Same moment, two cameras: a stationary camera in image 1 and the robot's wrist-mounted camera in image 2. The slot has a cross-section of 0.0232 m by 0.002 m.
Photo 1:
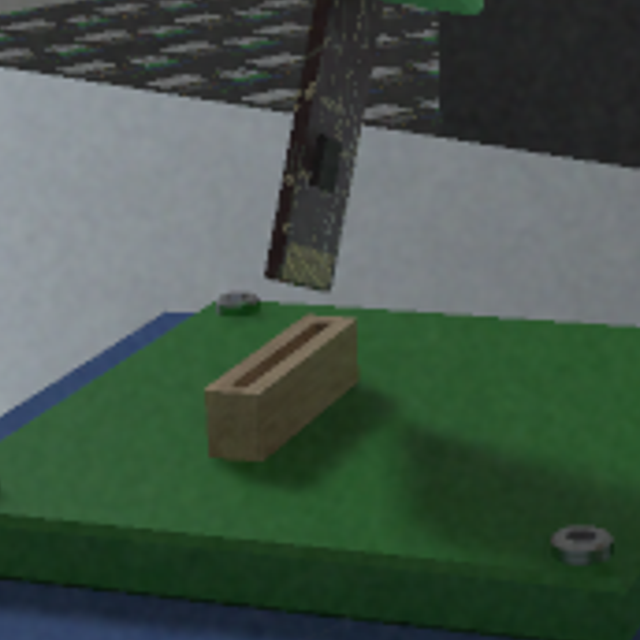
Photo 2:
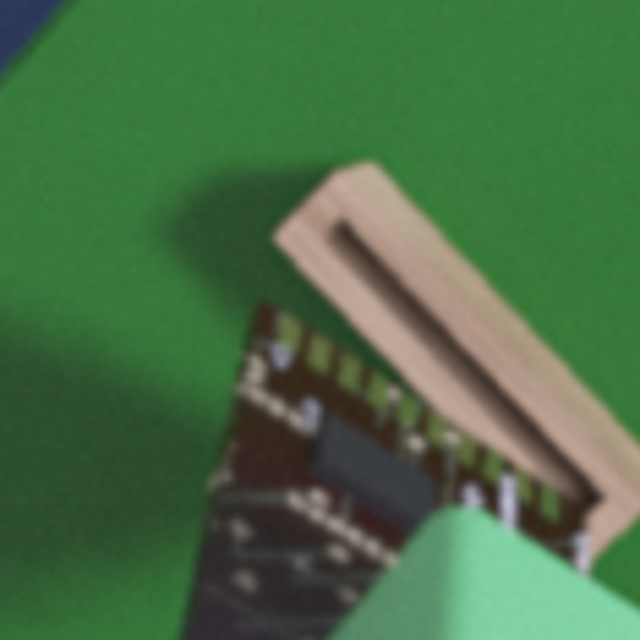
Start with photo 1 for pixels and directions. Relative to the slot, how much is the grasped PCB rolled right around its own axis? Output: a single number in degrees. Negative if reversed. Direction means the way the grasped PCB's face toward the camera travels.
+7

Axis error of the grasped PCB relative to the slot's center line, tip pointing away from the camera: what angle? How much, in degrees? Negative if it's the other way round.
-16

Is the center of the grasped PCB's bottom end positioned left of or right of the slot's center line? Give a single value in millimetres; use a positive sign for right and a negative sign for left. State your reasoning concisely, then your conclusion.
Tip at [298, 286], slot at [283, 352]
Gap along the axis ≈ 7.1 mm
Pushed straight in, it lands at [301, 352]
Its miss has a component of 18.2 px right
Scale that way ≈ 9.69 px/mm
Offset = 18.2 / 9.69 = 1.9 mm
Answer: +1.9
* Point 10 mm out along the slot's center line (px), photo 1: [278, 259]
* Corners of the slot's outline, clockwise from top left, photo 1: [229, 385], [316, 320], [334, 322], [247, 387]
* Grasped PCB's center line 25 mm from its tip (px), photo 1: [343, 45]
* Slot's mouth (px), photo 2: [464, 369]
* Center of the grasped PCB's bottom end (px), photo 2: [422, 414]
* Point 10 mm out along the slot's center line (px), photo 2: [429, 396]
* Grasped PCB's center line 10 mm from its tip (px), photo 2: [414, 502]
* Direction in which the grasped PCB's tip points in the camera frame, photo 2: [-0.02, -0.58, 0.81]
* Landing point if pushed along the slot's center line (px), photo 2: [447, 394]

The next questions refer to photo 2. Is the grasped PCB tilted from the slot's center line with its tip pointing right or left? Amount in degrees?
Left, 9°

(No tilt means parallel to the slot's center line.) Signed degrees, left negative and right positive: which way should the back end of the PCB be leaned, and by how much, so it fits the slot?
-9°
